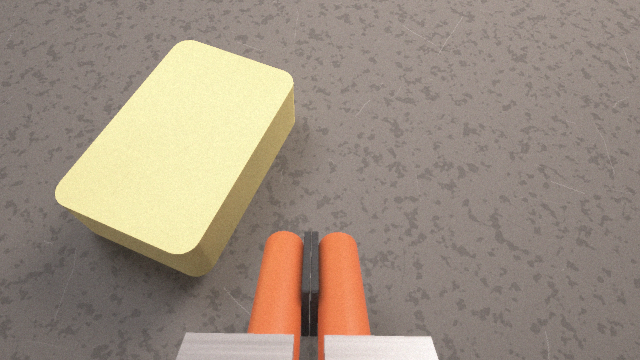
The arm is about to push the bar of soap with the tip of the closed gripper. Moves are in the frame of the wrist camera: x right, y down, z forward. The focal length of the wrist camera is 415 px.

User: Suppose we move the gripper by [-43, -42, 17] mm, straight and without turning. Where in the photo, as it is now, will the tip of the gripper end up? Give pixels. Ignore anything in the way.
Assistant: [194, 130]

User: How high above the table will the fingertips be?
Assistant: 25 mm

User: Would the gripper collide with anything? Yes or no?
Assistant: Yes
